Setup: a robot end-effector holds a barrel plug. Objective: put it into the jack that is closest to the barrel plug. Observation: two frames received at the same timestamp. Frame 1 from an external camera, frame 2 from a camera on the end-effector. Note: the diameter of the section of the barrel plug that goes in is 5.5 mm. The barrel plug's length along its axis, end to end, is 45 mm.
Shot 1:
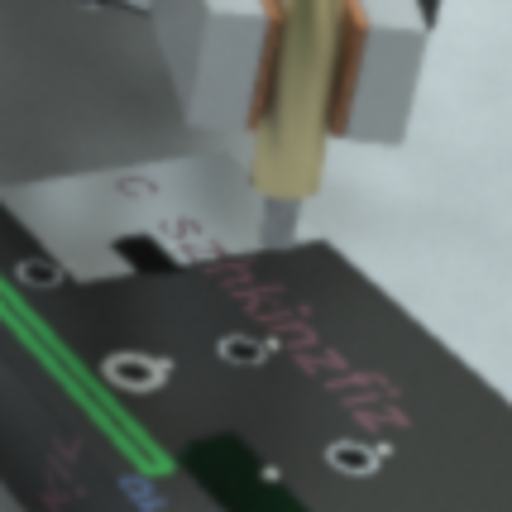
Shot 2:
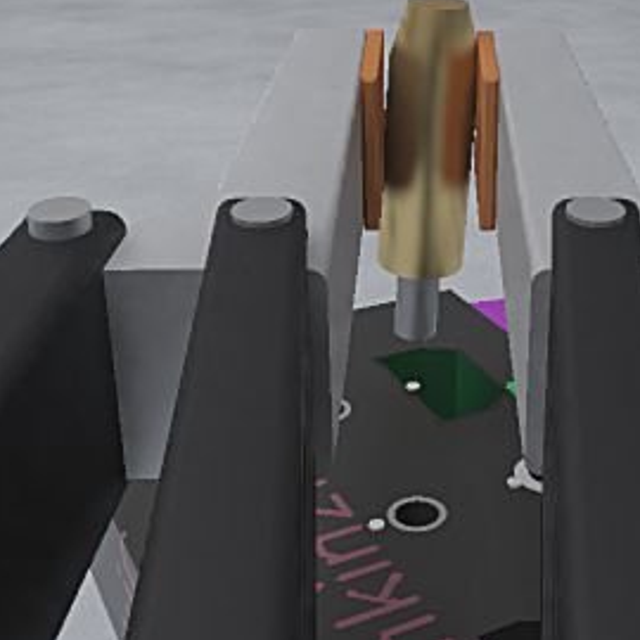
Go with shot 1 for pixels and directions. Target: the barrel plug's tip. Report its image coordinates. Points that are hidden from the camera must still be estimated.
(276, 246)

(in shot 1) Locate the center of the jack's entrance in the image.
(242, 351)

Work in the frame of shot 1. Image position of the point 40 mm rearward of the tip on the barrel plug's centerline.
(309, 10)

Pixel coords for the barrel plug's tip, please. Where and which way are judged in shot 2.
(414, 335)

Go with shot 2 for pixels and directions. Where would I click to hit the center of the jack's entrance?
(416, 514)

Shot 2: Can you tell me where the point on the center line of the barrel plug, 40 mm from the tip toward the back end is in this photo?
(436, 41)

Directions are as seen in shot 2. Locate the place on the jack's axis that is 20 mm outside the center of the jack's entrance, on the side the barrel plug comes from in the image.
(416, 377)

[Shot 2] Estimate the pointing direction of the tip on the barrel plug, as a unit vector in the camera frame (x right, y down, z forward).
[-0.08, 0.93, 0.35]

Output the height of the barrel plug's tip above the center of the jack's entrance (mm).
23.4 mm

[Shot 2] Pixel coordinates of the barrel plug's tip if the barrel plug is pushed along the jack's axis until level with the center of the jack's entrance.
(414, 492)

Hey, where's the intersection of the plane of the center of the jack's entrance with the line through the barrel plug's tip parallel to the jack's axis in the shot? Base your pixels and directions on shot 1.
(247, 368)

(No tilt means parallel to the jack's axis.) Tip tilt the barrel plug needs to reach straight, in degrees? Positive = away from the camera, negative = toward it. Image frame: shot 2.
-4°

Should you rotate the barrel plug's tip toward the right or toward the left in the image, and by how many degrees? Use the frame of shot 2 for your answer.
Toward the right, 4°

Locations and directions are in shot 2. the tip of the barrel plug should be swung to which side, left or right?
right

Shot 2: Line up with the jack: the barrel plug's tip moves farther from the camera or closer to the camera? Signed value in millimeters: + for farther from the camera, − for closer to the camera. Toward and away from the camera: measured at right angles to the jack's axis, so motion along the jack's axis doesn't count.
-5.1

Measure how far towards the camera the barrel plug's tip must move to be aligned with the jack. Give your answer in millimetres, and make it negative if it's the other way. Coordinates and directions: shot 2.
+5.1
